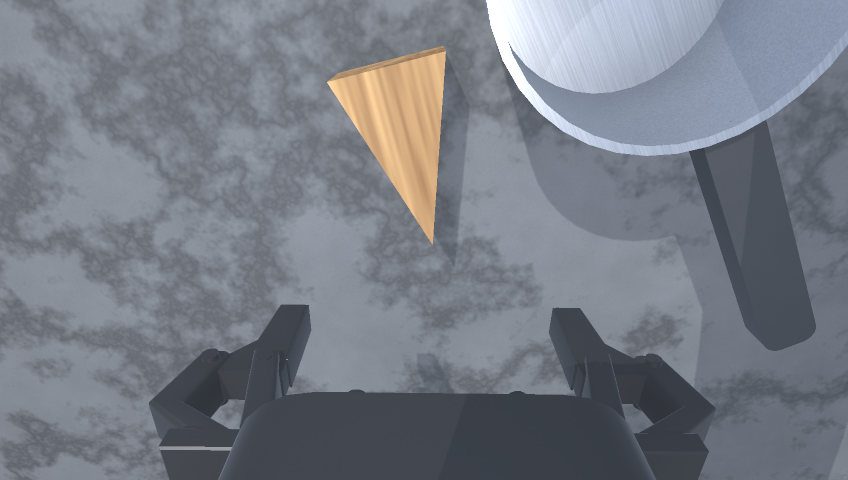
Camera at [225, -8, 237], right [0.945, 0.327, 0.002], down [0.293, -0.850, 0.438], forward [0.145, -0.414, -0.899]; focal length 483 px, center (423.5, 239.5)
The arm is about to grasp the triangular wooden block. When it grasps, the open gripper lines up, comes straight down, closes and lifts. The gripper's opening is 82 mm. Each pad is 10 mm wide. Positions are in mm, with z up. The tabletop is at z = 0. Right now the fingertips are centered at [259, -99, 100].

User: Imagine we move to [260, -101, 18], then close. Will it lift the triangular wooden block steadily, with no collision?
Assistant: Yes
